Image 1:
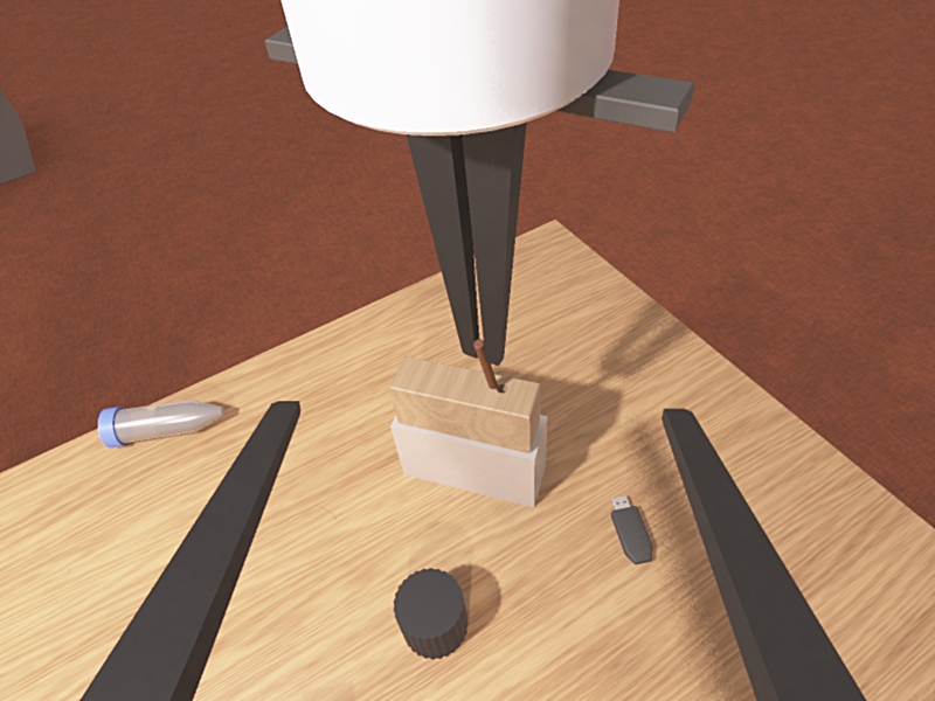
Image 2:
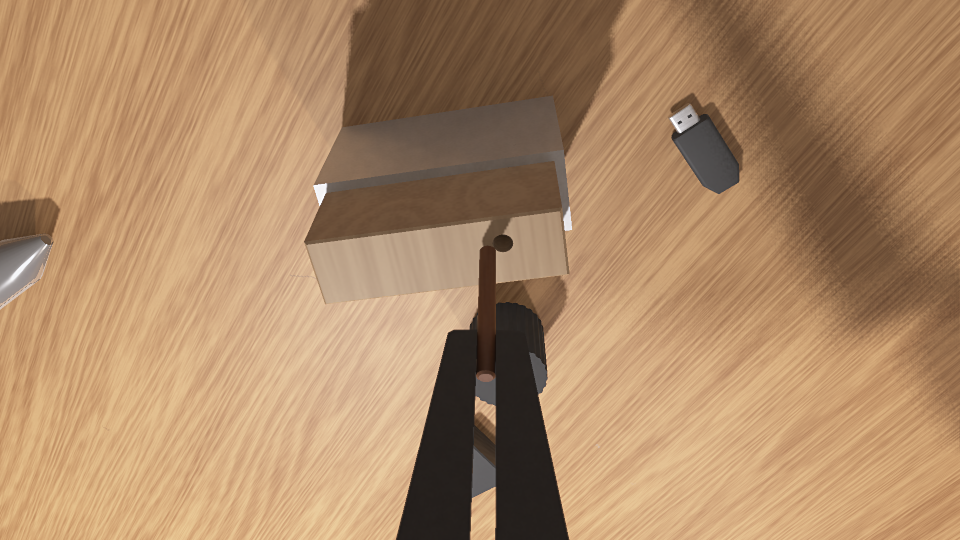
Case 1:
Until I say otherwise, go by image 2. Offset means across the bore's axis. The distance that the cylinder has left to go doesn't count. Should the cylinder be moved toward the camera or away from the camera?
toward the camera
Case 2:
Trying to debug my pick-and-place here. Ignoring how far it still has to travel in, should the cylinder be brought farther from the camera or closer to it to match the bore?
Closer
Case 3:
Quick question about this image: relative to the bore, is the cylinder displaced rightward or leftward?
It's displaced leftward.
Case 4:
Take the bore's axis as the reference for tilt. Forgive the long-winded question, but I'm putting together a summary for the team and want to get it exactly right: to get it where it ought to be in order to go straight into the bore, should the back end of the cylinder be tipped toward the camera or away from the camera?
Toward
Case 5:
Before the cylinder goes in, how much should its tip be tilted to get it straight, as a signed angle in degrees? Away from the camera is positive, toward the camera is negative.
+14°
